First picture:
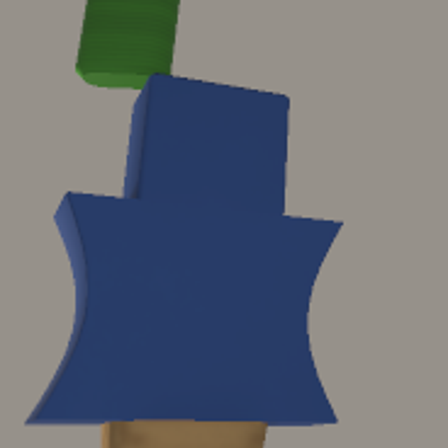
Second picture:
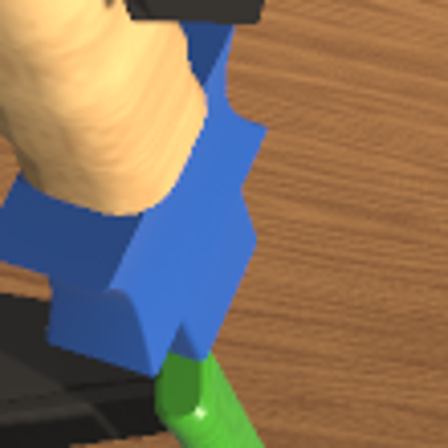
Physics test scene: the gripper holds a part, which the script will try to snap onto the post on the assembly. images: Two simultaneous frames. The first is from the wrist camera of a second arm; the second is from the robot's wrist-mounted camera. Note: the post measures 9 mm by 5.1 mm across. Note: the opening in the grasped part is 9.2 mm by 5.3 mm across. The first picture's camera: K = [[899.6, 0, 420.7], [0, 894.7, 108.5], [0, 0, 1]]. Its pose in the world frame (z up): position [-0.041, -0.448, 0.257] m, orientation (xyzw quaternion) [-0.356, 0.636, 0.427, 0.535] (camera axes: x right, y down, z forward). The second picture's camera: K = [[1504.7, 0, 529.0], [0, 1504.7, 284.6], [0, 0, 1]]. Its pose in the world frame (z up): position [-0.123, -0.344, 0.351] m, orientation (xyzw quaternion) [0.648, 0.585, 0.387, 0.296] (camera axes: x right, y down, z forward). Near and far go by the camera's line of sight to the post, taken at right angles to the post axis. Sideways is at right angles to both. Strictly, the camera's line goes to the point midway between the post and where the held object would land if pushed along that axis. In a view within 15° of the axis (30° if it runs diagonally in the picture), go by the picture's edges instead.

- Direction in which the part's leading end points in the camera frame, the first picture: [-0.01, -0.93, 0.36]
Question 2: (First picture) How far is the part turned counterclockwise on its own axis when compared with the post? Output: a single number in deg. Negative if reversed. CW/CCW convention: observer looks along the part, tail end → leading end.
-20.6
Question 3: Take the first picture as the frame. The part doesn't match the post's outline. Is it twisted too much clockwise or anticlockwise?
clockwise
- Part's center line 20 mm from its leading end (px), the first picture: [194, 304]
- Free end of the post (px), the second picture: [181, 377]
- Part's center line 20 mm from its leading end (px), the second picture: [141, 190]
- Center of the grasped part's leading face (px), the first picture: [210, 99]
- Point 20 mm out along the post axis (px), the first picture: [93, 284]
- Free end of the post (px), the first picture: [122, 81]
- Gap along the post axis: 1.4 mm
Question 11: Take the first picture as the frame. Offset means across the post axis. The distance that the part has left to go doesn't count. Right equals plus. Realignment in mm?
-8.5 mm
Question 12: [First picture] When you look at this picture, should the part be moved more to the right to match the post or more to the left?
left
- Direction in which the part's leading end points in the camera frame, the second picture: [-0.03, 0.39, 0.92]
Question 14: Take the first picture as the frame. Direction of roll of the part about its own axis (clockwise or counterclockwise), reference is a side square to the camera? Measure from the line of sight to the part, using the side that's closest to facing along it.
Clockwise
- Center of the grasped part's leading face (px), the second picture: [185, 285]
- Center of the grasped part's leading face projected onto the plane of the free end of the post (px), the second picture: [189, 290]
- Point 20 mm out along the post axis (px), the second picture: [131, 298]
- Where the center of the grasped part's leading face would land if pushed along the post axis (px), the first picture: [212, 86]
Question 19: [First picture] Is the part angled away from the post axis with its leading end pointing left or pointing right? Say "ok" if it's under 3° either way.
ok
